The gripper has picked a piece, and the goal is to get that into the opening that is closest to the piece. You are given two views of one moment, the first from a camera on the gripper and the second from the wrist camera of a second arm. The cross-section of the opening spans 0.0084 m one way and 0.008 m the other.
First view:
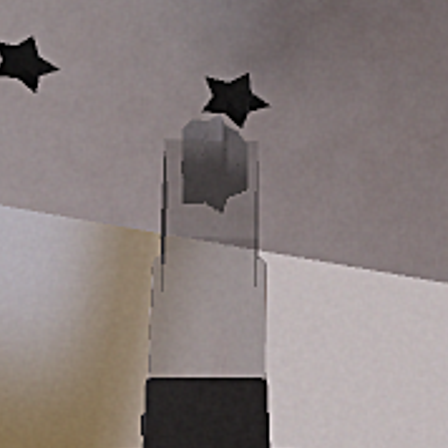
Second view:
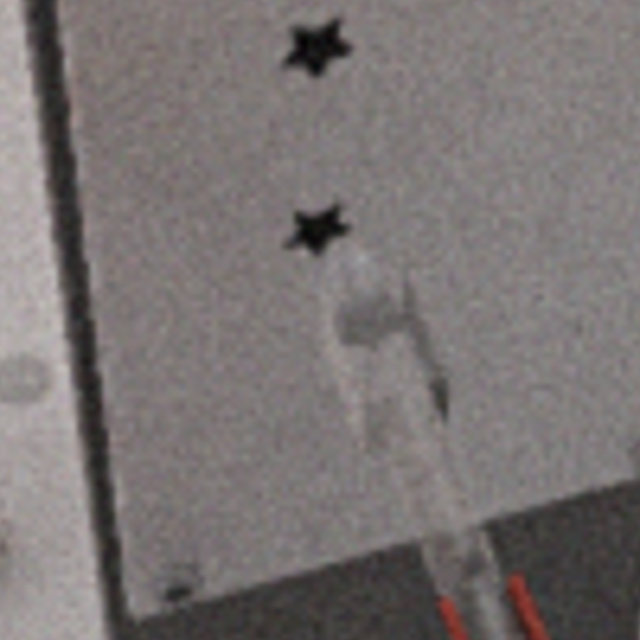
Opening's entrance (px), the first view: [233, 99]
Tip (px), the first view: [212, 130]
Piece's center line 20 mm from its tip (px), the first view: [209, 268]
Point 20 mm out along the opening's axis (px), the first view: [204, 223]
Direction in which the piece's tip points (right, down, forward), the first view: [0.02, -0.86, 0.52]
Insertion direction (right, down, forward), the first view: [0.16, -0.82, 0.54]
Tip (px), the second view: [345, 261]
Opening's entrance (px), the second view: [318, 230]
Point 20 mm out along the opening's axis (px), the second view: [384, 366]
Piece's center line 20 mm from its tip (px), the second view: [406, 421]
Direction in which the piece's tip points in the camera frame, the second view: [-0.33, -0.82, 0.46]
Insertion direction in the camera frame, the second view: [-0.37, -0.73, 0.57]
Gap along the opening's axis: 6 mm
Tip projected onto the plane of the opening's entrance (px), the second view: [324, 219]
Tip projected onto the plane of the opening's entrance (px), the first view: [221, 92]

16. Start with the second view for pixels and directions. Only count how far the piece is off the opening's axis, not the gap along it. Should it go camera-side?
No.

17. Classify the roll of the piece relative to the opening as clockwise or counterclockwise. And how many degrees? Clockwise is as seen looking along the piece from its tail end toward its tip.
Counterclockwise, 4 deg

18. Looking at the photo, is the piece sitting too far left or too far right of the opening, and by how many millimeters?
Too far right, 1 mm

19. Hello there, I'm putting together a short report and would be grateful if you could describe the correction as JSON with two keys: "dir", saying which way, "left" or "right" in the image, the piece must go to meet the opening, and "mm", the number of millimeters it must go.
{"dir": "left", "mm": 1}

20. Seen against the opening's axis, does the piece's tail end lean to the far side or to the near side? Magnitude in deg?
Far side, 8 deg

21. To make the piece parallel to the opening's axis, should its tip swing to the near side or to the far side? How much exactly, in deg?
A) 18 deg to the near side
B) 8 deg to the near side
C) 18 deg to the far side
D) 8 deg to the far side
D

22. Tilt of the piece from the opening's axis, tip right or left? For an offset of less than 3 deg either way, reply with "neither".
Right

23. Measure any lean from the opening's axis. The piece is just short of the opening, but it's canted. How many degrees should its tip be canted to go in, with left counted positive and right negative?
+4°

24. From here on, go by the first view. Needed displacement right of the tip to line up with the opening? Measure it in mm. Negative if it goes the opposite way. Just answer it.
2

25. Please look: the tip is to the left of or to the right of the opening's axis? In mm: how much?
Left, 2 mm
